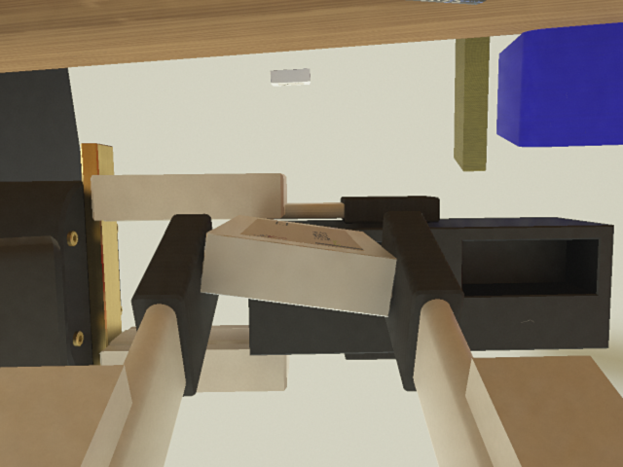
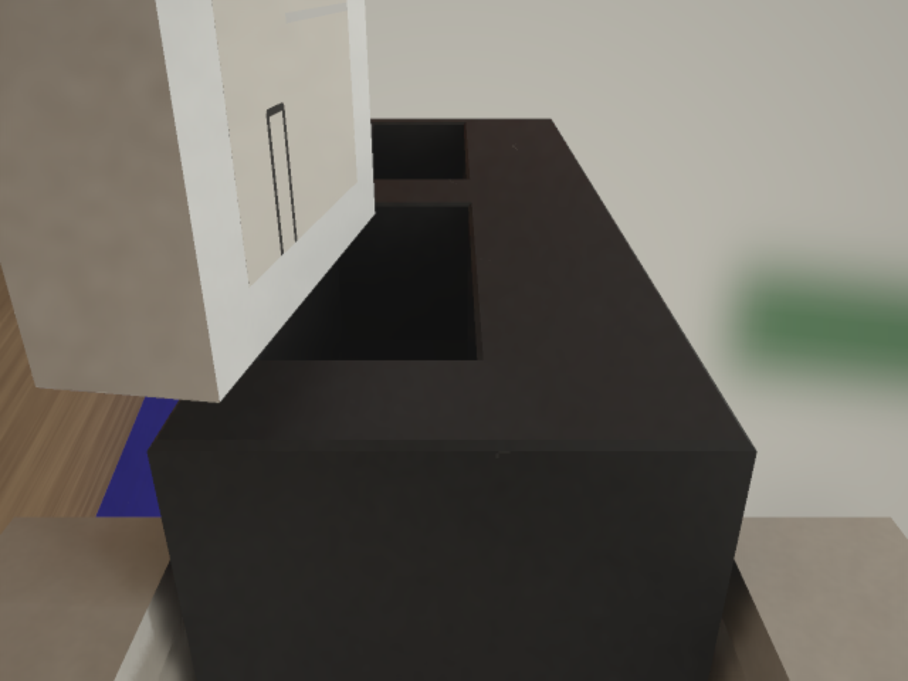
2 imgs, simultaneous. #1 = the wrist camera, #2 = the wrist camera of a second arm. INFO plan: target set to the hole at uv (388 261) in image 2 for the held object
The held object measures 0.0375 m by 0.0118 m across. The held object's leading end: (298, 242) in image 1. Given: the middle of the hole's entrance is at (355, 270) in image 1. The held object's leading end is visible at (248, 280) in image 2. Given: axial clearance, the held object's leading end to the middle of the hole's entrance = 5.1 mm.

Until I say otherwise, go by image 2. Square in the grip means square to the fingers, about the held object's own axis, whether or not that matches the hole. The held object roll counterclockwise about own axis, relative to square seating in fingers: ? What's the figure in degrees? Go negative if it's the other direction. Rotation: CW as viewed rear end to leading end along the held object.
-8.6
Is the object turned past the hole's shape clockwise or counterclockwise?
clockwise
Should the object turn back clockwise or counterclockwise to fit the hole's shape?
counterclockwise
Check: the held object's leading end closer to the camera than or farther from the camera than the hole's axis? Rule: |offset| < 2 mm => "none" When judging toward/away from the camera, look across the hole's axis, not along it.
closer
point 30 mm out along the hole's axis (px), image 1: (368, 290)
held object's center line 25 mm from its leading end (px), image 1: (298, 254)
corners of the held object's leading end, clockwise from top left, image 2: (36, 389), (264, 210), (375, 215), (220, 404)
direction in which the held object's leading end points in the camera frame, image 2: [0.00, 0.89, 0.45]
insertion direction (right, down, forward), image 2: [0.00, 0.89, 0.45]
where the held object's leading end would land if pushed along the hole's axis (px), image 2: (256, 336)
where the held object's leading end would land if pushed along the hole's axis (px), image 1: (298, 240)
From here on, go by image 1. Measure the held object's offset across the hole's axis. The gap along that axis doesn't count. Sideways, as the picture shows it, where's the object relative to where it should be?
Too far left
